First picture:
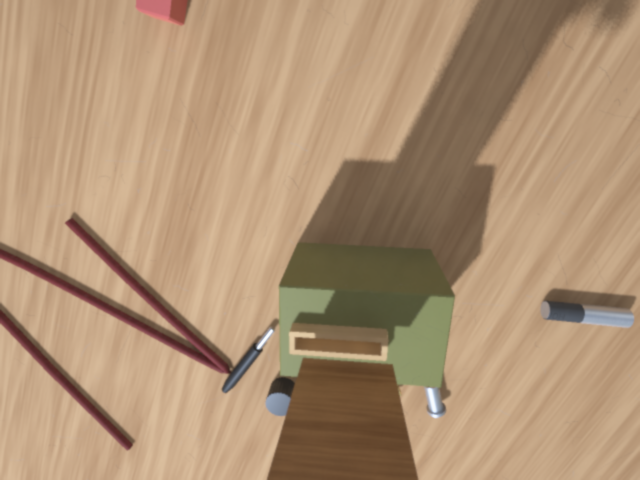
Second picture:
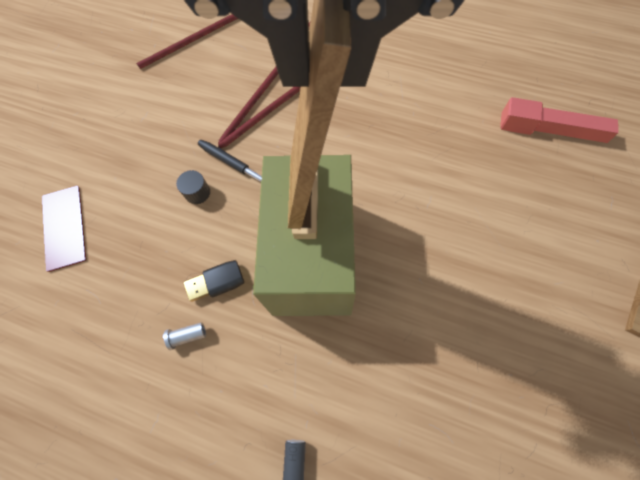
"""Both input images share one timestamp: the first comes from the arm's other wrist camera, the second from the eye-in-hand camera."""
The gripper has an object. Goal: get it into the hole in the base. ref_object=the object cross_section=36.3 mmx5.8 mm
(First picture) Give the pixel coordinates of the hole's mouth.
(337, 346)
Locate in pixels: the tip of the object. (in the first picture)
(347, 367)
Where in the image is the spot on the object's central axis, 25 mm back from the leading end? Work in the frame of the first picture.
(345, 401)
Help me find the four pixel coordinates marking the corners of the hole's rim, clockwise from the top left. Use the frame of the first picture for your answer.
(294, 336), (382, 342), (381, 355), (294, 349)
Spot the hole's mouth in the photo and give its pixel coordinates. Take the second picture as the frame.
(305, 193)
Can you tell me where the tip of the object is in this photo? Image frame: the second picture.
(295, 192)
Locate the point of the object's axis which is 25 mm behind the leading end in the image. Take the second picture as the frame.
(301, 162)
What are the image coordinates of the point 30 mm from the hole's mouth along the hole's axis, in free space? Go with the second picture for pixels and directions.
(299, 158)
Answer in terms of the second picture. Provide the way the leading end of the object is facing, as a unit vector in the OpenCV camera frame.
[-0.16, 0.37, 0.91]
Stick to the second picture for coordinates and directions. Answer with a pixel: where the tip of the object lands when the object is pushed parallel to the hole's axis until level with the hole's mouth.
(297, 201)
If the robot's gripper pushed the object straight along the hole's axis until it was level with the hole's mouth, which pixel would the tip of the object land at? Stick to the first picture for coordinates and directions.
(347, 354)
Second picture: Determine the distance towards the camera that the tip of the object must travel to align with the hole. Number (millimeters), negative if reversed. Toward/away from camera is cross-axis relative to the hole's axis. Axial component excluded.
-3.5
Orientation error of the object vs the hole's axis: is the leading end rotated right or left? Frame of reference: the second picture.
left
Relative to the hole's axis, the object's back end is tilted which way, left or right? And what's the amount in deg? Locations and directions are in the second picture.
11° right
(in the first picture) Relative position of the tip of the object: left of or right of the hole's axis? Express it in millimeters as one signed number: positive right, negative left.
4.3
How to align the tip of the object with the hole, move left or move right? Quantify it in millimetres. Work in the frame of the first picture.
4.3 mm left
